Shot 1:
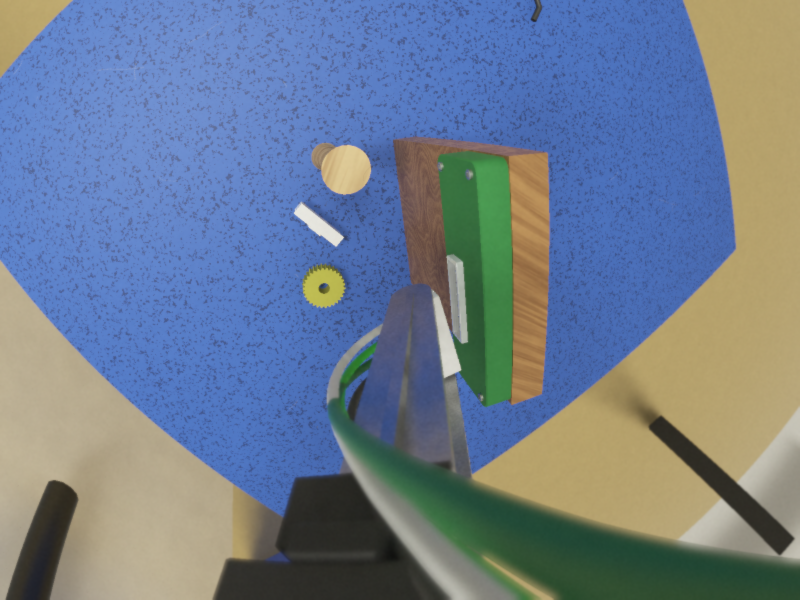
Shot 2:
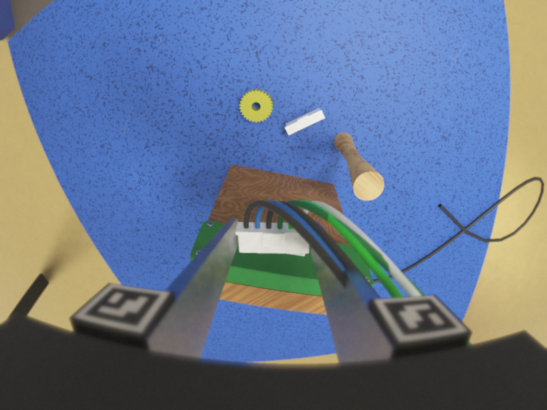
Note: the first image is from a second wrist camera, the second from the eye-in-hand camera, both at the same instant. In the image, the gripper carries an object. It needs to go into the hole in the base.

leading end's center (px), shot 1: (447, 331)
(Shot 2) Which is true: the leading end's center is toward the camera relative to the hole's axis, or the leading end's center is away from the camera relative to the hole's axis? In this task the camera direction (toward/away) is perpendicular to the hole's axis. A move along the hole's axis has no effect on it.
toward
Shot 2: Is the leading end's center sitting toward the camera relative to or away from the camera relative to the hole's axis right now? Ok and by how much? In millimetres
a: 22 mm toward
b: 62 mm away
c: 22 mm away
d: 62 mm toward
a
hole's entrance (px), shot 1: (454, 300)
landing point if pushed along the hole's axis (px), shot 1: (474, 324)
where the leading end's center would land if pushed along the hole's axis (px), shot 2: (270, 264)
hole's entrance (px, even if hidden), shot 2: (274, 241)
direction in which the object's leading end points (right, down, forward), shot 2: [-0.01, 0.85, 0.53]
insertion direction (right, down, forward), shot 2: [-0.20, 0.84, 0.51]
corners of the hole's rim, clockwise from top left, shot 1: (447, 259), (455, 265), (460, 340), (453, 331)
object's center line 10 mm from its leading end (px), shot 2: (274, 234)
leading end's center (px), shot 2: (274, 248)
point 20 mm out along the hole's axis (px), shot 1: (414, 310)
